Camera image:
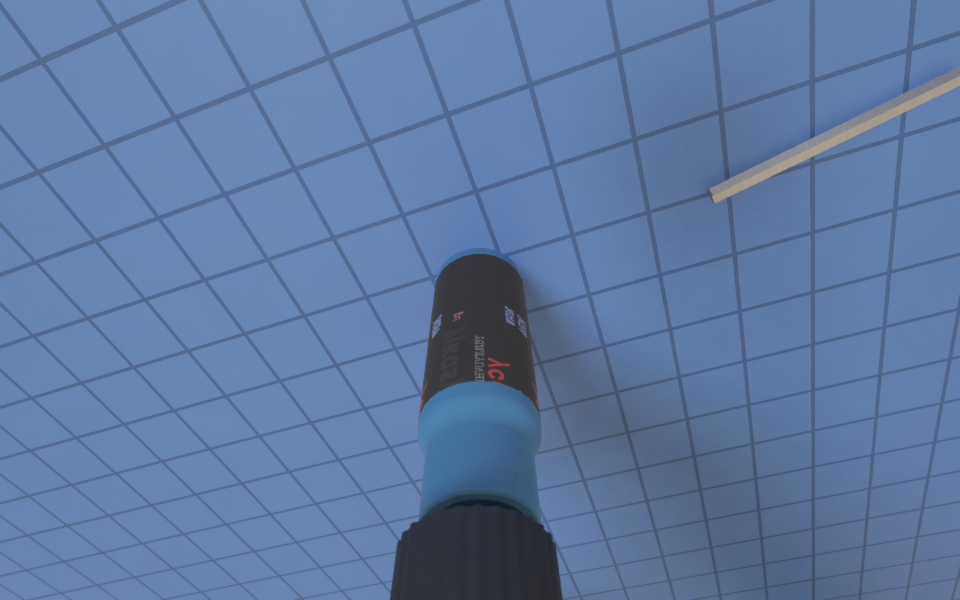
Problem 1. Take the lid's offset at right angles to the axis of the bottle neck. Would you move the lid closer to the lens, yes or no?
No

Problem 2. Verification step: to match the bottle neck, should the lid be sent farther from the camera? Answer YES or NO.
YES

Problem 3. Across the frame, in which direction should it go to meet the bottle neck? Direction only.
right
